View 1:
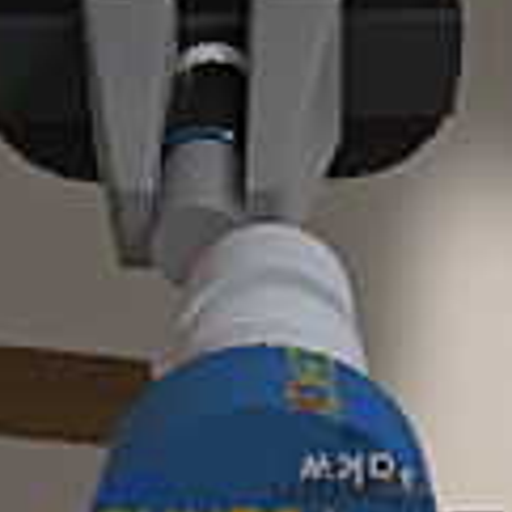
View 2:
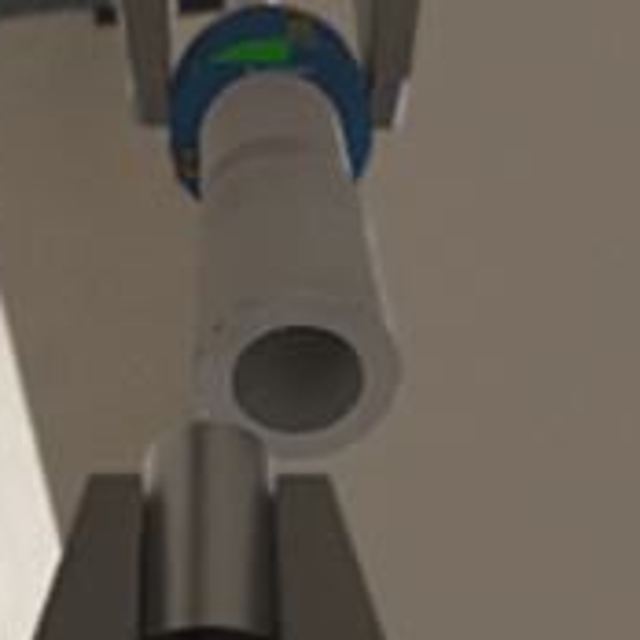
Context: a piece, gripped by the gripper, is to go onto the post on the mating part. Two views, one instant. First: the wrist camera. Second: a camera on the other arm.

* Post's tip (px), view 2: [208, 461]

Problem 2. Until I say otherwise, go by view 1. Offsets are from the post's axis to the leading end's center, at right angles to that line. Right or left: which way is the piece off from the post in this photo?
It's off to the right.

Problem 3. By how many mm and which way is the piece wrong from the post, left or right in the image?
10 mm right
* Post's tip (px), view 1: [198, 249]
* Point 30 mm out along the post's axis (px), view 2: [209, 272]

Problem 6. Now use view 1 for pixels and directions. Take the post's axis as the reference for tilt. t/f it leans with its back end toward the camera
true

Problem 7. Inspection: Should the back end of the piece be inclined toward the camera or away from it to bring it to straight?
The back end should be inclined 11.6° away from the camera.
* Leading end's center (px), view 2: [297, 381]
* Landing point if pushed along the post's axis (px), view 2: [301, 432]
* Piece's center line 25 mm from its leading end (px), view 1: [267, 365]
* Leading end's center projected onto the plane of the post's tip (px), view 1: [268, 279]
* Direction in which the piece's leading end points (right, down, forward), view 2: [-0.01, 0.54, -0.84]
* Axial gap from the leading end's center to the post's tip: 7 mm

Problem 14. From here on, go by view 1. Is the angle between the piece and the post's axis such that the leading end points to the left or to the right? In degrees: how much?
1.0 deg right
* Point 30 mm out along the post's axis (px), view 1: [188, 360]
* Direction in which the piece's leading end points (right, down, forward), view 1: [0.02, -0.31, 0.95]
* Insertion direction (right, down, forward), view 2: [-0.01, 0.70, -0.72]
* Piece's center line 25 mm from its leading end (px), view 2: [284, 263]

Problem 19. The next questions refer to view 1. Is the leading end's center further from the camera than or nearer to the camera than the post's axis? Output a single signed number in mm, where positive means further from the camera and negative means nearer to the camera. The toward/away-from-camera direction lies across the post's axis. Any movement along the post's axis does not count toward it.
+4

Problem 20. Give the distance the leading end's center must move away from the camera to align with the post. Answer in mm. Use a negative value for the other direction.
-4
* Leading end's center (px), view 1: [268, 304]

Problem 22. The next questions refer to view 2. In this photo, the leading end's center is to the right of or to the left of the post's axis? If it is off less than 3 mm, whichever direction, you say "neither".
Right
